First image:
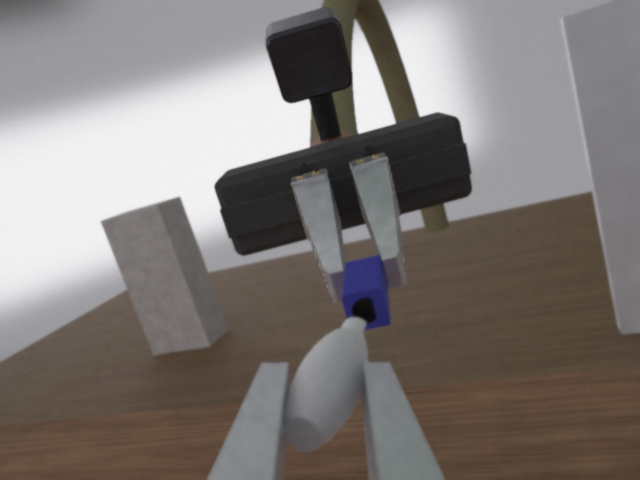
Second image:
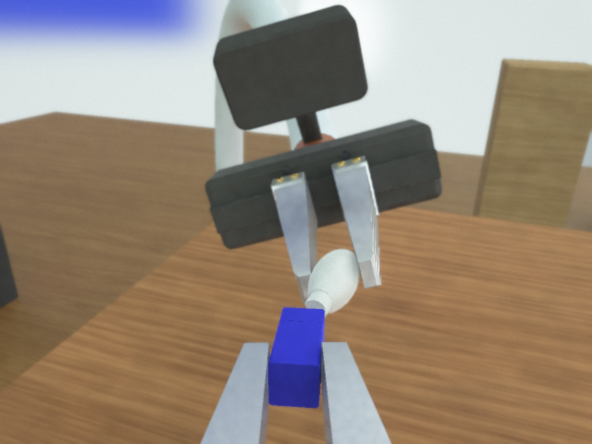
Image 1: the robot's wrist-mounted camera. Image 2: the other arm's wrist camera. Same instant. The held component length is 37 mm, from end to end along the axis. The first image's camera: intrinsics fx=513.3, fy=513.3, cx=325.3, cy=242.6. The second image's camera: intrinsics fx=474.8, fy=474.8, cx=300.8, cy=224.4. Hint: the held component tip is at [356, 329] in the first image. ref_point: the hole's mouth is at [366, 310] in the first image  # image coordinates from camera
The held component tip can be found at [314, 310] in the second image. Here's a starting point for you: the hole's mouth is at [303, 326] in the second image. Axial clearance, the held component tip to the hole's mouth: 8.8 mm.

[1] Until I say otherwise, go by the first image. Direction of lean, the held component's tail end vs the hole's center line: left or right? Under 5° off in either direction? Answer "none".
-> left
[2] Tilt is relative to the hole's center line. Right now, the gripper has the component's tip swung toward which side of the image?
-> Right
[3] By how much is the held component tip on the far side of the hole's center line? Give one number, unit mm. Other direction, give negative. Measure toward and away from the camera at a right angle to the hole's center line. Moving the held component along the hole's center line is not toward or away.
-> 1
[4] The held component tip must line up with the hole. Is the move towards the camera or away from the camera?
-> towards
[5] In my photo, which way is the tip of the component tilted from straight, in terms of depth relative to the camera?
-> Toward the camera
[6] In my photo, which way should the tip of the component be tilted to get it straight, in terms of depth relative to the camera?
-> Away from the camera
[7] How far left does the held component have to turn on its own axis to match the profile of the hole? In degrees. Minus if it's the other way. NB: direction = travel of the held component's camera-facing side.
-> 25.2
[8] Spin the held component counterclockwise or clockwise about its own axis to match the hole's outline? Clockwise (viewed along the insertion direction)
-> counterclockwise
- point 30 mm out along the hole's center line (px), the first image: [364, 377]
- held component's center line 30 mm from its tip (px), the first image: [315, 409]
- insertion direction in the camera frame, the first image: [0.08, -0.33, 0.94]
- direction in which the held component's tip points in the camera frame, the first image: [0.31, -0.36, 0.88]
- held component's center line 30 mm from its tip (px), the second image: [341, 268]
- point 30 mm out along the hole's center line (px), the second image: [311, 277]
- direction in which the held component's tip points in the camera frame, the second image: [-0.33, 0.31, -0.89]
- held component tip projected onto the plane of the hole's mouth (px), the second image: [312, 327]
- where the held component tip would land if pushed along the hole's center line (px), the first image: [357, 312]
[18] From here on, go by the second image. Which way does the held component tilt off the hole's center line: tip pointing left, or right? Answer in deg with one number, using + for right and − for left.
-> -13.7
